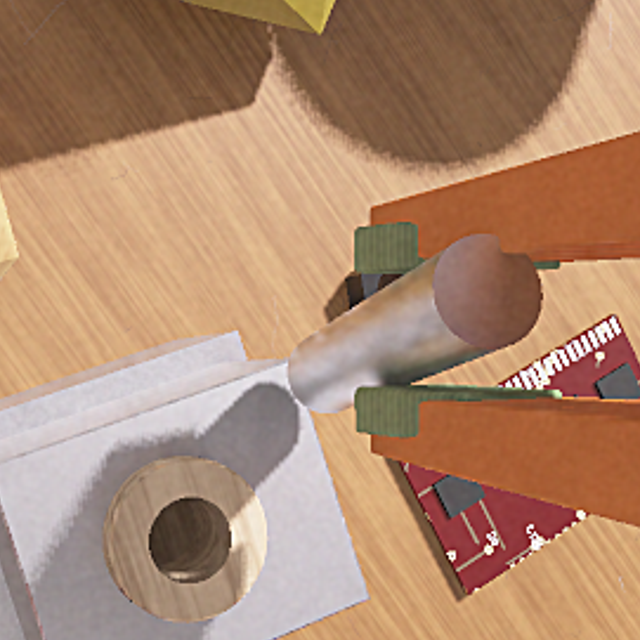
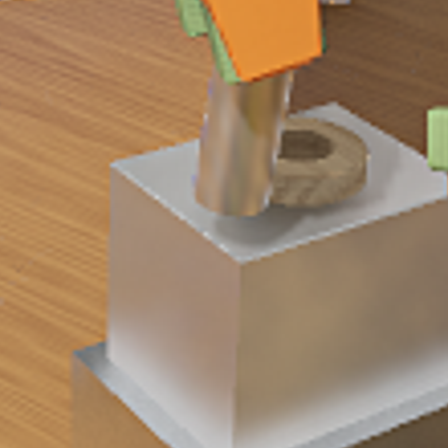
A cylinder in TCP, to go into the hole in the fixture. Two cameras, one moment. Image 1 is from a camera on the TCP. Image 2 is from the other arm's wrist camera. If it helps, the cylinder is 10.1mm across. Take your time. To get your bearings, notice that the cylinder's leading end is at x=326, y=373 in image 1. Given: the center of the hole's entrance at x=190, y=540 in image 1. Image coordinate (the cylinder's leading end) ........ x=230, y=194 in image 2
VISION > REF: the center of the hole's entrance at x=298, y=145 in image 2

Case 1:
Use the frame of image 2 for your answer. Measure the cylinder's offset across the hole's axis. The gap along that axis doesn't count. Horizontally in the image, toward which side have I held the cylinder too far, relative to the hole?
The left.
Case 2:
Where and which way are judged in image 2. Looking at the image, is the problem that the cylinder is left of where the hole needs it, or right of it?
It's left of it.
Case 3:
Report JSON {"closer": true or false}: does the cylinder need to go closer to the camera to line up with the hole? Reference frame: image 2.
{"closer": false}
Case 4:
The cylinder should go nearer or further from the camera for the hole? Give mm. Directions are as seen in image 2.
Further, 24.4 mm.
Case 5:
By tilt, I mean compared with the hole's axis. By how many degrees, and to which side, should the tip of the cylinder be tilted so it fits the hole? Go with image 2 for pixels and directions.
6.8° to the right
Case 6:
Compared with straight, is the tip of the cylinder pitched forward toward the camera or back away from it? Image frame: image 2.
The tip is pitched back away from the camera.
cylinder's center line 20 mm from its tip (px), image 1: x=378, y=347
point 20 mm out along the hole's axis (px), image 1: x=238, y=562
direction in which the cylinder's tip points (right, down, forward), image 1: [-0.22, 0.19, 0.96]
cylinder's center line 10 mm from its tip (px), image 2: x=242, y=128
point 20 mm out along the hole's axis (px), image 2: x=306, y=16
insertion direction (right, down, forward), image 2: [-0.05, 0.93, 0.36]
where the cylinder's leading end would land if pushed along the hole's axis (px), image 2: x=229, y=223
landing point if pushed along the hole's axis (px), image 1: x=314, y=373
